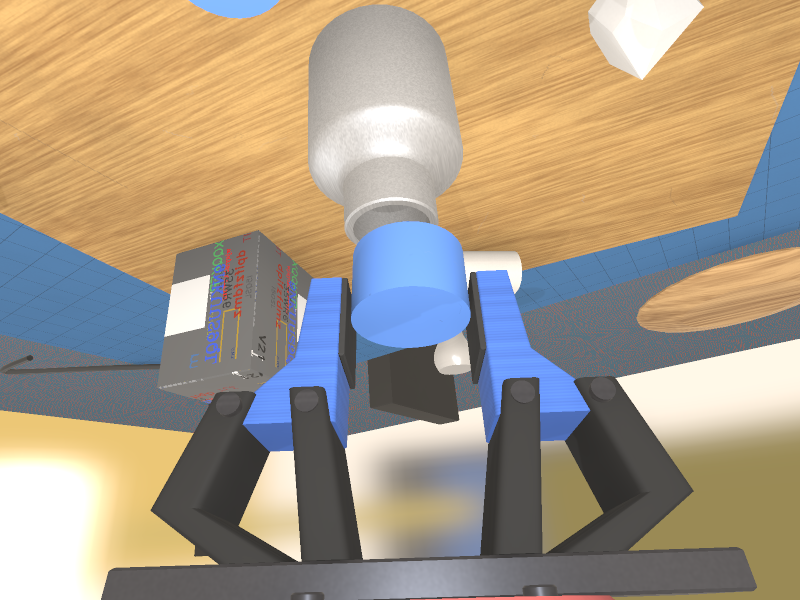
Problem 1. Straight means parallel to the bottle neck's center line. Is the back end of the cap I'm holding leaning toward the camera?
Yes.

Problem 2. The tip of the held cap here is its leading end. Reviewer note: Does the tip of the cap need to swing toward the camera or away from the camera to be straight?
The tip needs to swing 8° toward the camera.

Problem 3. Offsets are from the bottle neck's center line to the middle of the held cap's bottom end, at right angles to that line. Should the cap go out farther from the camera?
No

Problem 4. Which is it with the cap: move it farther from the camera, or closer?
Move it closer to the camera, 3.1 mm.

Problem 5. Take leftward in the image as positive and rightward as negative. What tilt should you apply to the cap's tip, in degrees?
3°

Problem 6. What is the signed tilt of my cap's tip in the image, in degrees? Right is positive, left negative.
3°

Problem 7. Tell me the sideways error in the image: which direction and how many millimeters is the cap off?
Right, 3.5 mm

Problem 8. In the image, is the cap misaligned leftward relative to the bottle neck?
No
